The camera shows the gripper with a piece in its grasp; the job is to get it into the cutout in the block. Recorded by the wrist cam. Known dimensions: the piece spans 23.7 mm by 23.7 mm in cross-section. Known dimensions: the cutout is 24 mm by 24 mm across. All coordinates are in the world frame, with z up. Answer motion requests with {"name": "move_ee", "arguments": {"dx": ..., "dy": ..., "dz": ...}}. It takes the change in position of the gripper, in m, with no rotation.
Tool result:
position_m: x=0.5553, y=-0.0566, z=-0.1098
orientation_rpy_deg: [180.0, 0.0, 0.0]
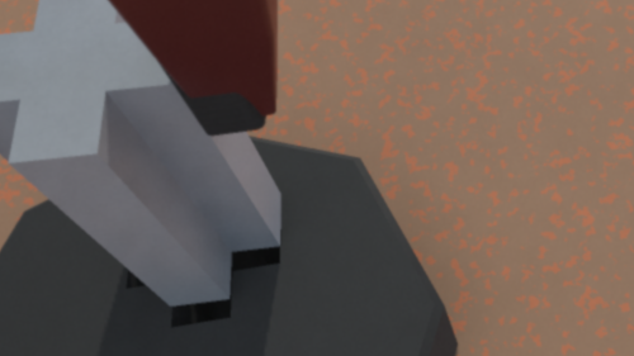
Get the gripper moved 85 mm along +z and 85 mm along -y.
{"name": "move_ee", "arguments": {"dx": 0.0000, "dy": -0.0850, "dz": 0.0850}}
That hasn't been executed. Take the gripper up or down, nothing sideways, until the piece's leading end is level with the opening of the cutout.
{"name": "move_ee", "arguments": {"dx": 0.0000, "dy": 0.0000, "dz": -0.0026}}
